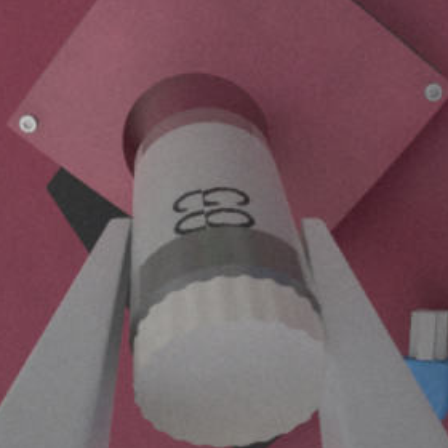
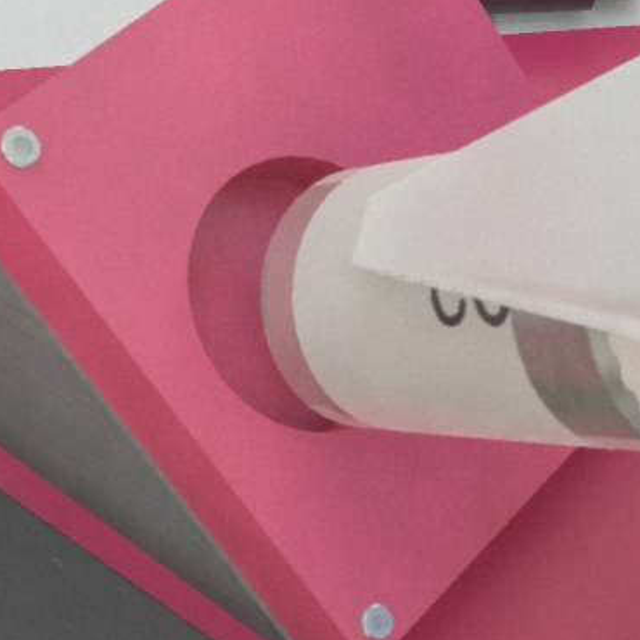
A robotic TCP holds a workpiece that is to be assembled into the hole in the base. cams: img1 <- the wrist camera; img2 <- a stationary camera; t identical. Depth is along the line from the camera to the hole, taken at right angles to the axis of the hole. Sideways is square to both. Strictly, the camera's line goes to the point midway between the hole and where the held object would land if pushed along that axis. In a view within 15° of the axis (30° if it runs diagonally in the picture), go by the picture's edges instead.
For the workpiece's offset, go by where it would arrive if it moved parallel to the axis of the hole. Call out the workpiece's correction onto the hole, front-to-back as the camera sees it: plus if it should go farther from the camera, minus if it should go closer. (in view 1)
-2 mm
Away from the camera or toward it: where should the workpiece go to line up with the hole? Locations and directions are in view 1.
Toward it
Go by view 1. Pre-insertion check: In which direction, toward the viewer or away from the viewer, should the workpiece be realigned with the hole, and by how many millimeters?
Toward the viewer, 2 mm
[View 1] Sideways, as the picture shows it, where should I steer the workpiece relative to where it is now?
Further left
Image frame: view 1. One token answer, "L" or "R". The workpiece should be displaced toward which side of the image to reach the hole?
L
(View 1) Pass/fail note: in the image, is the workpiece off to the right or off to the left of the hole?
Off to the right
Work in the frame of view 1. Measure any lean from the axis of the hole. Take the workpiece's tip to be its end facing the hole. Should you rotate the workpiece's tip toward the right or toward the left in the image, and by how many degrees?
Toward the right, 5°
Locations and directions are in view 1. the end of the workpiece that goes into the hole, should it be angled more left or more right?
right
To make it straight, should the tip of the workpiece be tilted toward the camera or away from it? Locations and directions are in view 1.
The tip should be tilted 8° away from the camera.
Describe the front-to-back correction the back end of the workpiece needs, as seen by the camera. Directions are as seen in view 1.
Leaning toward the camera
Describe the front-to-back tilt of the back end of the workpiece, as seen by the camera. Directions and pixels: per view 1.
Leaning away from the camera
